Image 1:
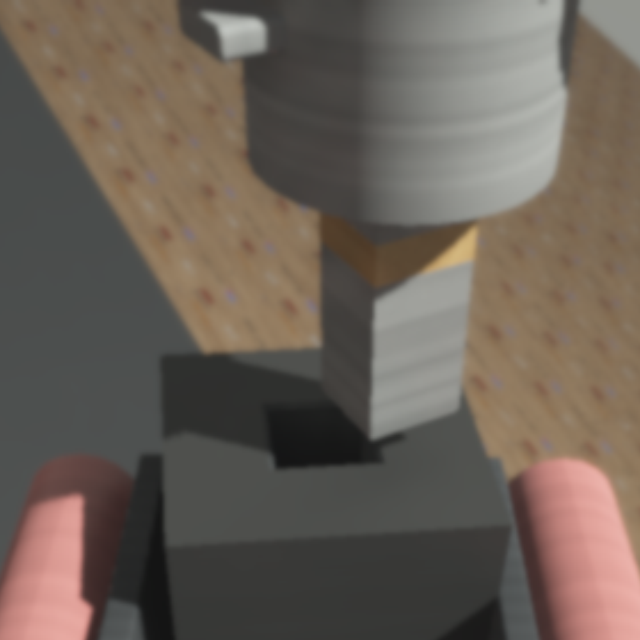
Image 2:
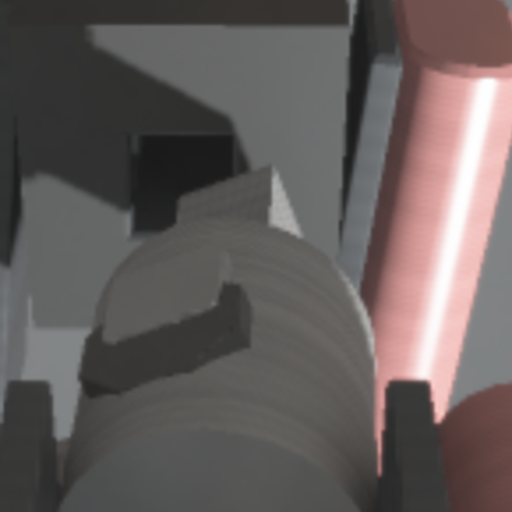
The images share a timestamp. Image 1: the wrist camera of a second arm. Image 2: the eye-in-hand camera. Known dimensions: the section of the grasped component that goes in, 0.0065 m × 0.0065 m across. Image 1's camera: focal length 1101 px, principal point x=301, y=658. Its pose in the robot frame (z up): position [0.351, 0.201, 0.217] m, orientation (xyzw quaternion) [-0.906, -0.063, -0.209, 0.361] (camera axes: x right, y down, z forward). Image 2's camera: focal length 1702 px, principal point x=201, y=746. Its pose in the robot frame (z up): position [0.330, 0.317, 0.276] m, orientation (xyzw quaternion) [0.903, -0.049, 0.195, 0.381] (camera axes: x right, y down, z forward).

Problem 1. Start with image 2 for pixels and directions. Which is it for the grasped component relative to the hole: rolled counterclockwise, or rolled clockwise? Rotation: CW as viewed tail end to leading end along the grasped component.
counterclockwise
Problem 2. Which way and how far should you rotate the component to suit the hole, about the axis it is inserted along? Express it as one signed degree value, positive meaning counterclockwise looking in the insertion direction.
-21.8°
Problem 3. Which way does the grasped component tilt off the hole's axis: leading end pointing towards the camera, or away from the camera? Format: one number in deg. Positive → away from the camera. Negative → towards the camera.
0.0
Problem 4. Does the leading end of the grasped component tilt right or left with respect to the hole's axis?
right
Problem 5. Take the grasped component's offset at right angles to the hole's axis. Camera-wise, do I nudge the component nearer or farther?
nearer
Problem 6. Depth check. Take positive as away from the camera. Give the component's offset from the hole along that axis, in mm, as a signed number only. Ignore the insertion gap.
+0.7
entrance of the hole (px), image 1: x=321, y=432
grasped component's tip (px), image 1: x=388, y=401
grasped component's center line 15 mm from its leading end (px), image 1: x=398, y=170
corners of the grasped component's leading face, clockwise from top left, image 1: x=321, y=390, x=405, y=363, x=458, y=412, x=370, y=442
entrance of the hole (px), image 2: x=180, y=187
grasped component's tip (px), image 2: x=244, y=222
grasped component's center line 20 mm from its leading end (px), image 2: x=229, y=393
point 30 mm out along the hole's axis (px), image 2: x=157, y=453
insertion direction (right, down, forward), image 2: [0.03, -0.71, 0.71]
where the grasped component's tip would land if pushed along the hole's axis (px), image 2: x=245, y=201
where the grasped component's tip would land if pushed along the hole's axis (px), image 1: x=386, y=437
